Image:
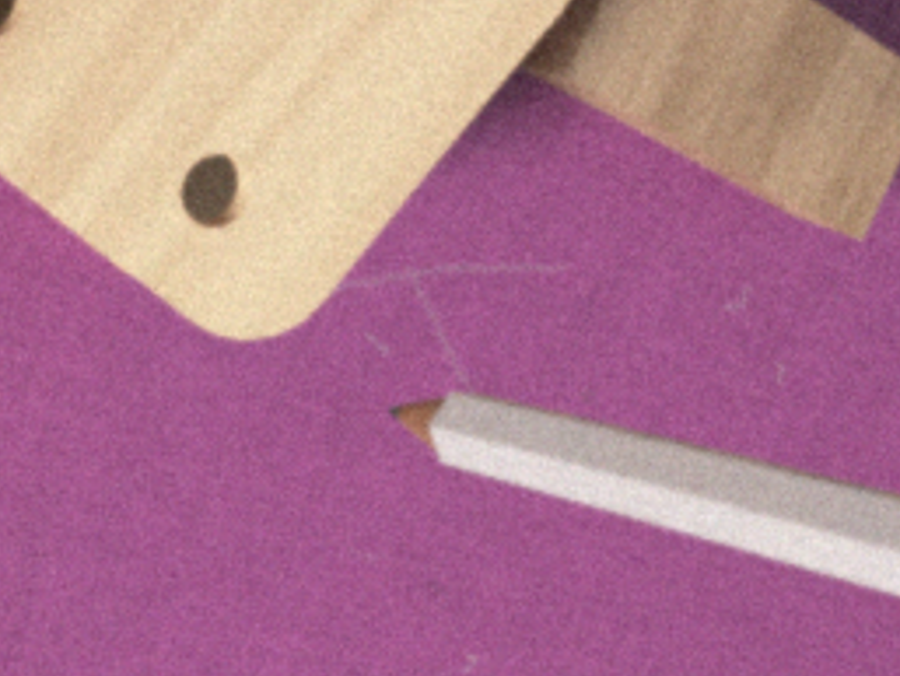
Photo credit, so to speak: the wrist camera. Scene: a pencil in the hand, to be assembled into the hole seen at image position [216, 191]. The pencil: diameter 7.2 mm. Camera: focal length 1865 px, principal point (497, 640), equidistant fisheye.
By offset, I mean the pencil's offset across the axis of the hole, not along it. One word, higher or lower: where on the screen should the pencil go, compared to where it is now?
higher
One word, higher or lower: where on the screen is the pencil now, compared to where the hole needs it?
lower
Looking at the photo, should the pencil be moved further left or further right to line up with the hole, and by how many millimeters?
Further left, 5 mm
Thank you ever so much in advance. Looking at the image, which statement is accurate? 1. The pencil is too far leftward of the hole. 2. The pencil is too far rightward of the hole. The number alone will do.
2
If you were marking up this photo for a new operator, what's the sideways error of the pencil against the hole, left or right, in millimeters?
Right, 5 mm
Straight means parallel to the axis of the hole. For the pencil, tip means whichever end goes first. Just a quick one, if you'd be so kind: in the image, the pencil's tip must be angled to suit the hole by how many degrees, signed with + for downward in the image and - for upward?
-7°
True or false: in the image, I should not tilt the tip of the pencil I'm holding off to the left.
True
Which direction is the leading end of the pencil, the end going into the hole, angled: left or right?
left
